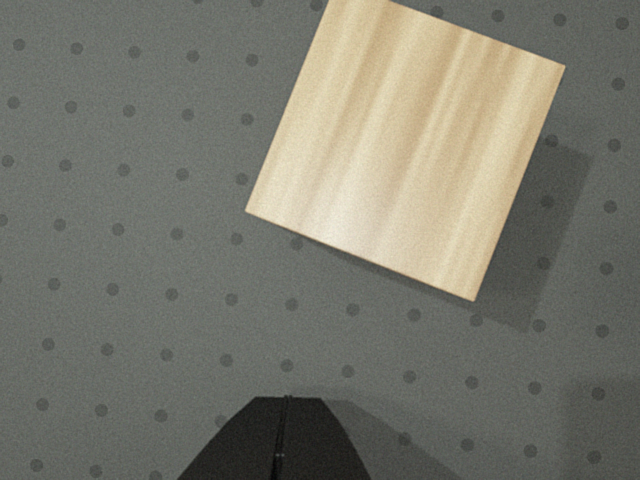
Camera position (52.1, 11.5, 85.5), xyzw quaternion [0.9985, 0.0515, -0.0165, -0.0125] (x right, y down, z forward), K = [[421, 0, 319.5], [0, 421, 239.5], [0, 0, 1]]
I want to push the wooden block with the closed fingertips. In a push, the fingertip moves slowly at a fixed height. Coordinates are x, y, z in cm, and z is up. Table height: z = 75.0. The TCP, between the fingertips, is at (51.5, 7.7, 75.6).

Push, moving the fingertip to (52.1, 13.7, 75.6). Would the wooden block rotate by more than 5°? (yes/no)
yes

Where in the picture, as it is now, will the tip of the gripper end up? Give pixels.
(342, 158)

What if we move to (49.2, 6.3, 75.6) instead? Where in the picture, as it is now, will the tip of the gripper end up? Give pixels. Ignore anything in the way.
(186, 459)

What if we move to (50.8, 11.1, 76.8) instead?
(267, 264)

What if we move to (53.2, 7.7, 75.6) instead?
(362, 422)
